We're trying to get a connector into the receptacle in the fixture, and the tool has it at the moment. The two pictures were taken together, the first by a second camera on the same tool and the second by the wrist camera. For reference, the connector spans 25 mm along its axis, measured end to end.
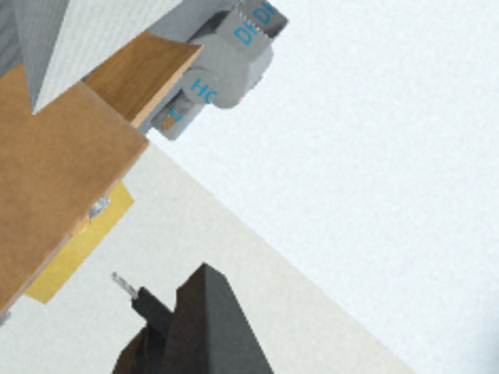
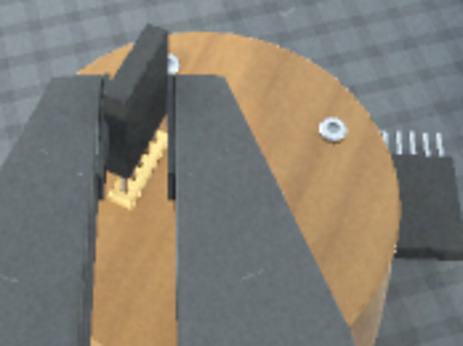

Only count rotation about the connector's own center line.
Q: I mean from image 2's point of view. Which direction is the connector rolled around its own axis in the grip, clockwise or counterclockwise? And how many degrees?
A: clockwise, 26 degrees
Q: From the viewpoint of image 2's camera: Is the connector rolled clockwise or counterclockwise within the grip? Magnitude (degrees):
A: clockwise, 26 degrees
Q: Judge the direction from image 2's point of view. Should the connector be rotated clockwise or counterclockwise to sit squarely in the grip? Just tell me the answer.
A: counterclockwise
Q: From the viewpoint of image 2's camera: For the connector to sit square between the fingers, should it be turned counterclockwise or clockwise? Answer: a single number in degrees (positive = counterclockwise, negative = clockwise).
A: 26
